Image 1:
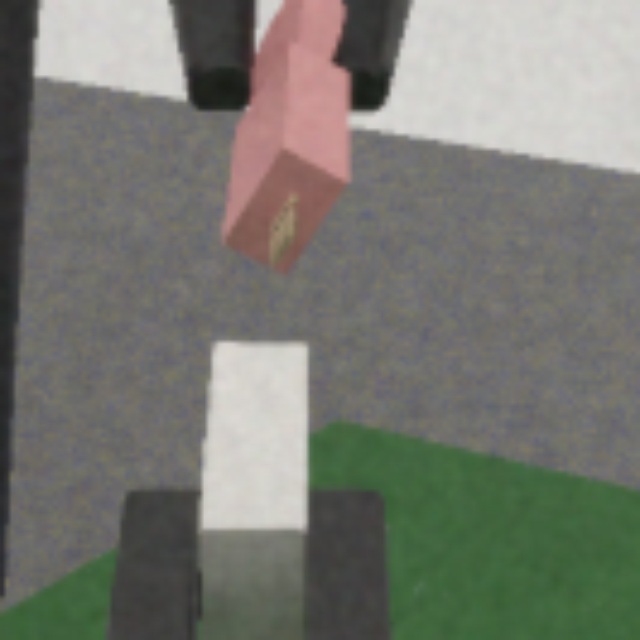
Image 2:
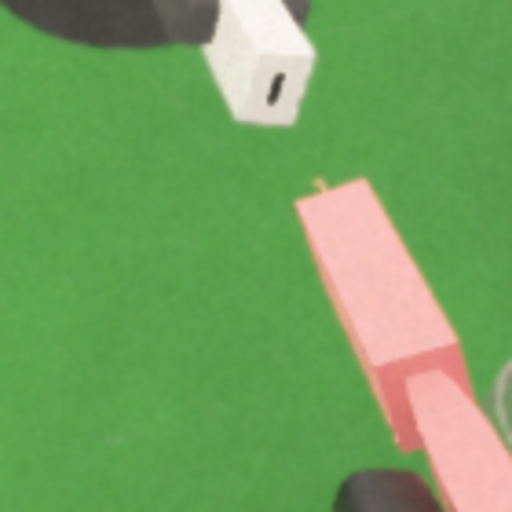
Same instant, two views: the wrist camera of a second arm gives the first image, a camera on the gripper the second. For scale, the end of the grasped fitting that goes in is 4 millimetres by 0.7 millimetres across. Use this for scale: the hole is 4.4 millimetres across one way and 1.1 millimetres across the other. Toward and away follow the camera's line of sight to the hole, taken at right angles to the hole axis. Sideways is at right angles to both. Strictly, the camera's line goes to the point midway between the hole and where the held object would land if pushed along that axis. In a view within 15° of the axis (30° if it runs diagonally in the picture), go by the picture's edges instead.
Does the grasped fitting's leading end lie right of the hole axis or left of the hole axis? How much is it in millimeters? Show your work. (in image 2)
Tip at (323, 193), hole at (275, 88)
Gap along the axis ≈ 23.8 mm
Pushed straight in, it lands at (265, 88)
Its miss has a component of 8.6 px left
Scale that way ≈ 8.53 px/mm
Offset = 8.6 / 8.53 = 1.0 mm
So: 1.0 mm left
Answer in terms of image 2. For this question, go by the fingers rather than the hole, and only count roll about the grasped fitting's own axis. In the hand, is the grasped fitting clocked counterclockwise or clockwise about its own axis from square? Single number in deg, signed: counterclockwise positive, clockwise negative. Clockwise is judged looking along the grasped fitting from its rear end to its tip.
30
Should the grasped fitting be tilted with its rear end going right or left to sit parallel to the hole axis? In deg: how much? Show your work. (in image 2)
Tip at (323, 193)
30 mm back along its center line: (421, 383)
If it were straight, that would be at (427, 383)
The difference has a component of 6.2 px left
At about 12.33 px/mm, that's 6.2 / 12.33 = 0.5 mm
Its rear end leans asin(0.5 / 30) = 1° that way, so its tip points right
So: 1 deg right
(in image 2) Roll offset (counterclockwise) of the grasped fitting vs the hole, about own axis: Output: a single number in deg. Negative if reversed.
30
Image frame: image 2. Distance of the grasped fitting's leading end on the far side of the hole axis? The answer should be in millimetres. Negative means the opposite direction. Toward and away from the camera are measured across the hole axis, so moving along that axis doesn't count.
-0.8
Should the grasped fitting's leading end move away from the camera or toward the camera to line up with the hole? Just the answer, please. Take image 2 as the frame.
Away
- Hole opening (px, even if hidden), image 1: (261, 397)
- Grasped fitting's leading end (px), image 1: (281, 251)
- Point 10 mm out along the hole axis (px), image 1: (264, 331)
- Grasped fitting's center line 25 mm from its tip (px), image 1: (290, 130)
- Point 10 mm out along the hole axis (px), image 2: (298, 129)
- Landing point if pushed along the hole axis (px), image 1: (277, 398)
